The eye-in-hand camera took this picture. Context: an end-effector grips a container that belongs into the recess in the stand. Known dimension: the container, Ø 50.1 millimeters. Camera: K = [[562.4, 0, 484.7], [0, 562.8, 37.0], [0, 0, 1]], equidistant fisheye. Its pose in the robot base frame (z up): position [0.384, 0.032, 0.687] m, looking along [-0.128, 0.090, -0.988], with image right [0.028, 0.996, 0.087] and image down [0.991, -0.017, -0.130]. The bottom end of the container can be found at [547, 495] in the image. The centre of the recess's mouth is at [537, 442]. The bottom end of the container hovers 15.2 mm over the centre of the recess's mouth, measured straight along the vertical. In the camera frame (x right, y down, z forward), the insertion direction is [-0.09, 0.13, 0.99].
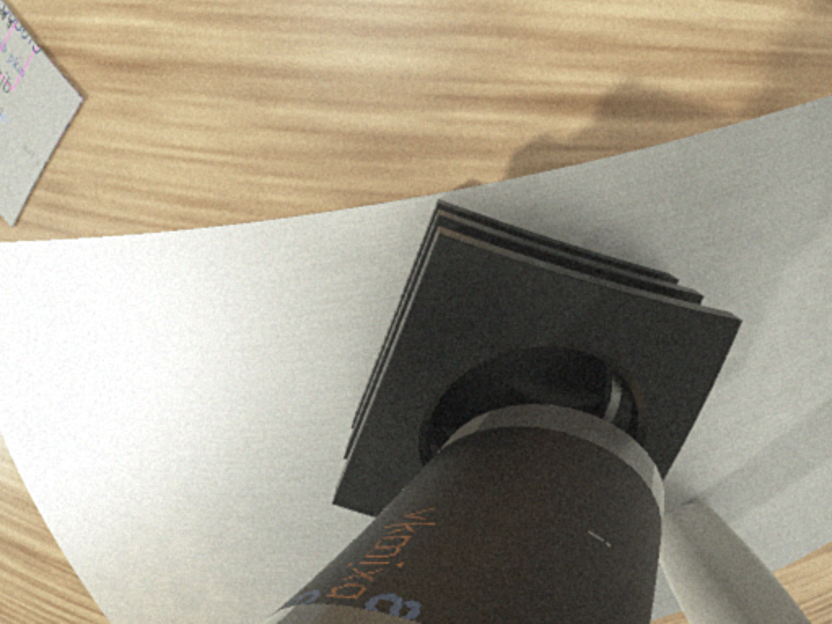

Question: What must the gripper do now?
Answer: Tilt the container's tail end 22° to the right and 10° further from the camera, pivoting on its leading end. Move the container 1 mm to the right and 5 mm nearer to the camera. Then slide it straight in.

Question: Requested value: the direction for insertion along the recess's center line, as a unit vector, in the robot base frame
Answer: [0.00, 0.00, -1.00]

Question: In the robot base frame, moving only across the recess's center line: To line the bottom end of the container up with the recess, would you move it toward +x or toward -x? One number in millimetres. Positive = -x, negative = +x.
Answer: 5

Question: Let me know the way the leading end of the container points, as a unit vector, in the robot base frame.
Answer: [0.07, 0.40, -0.91]

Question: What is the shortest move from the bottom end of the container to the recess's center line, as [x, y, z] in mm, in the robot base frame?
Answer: [-5.3, 0.3, 0.0]
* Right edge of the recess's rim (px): [639, 407]
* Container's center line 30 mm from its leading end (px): [507, 580]
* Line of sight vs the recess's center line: 35°
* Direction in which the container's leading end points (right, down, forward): [0.32, 0.18, 0.93]
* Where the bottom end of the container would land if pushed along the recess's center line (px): [535, 459]
